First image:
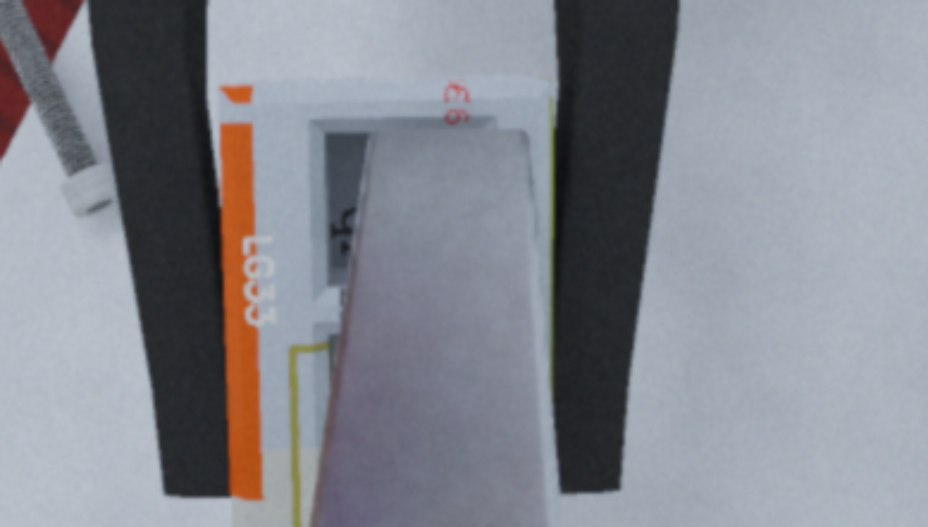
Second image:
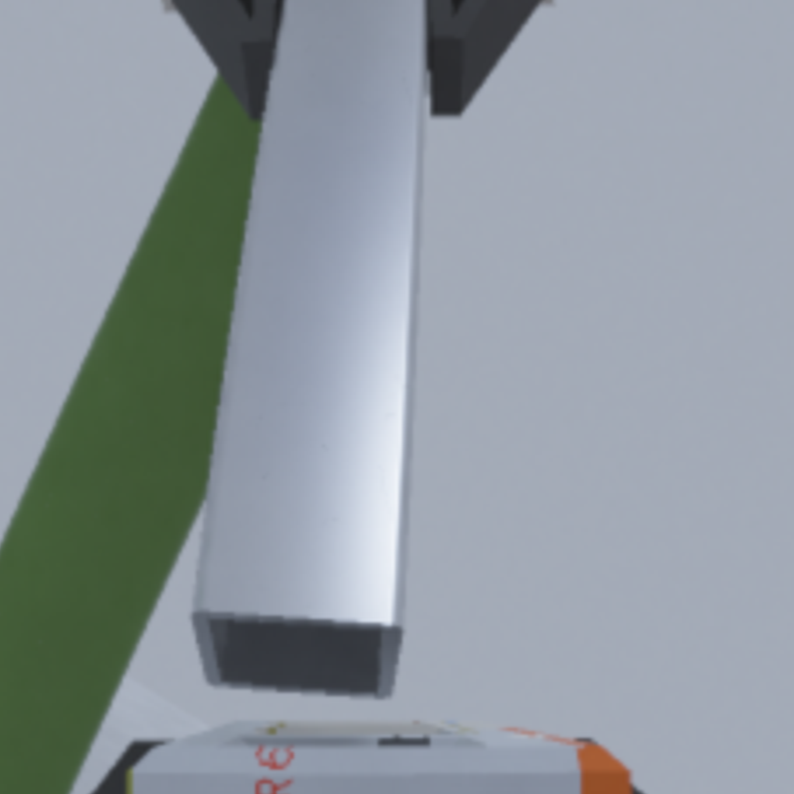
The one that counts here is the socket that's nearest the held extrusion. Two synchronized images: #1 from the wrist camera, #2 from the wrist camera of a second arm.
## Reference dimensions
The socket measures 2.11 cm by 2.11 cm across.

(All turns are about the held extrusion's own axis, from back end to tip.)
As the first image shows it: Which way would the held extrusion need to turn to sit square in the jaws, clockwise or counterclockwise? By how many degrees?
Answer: 3° clockwise
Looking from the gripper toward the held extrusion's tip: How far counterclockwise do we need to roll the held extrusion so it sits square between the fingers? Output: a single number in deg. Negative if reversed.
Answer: -3
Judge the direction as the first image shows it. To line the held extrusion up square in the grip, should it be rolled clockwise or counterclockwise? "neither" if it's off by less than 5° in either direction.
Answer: neither
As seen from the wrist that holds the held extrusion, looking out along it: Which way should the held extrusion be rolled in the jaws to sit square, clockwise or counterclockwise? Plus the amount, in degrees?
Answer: 3° clockwise
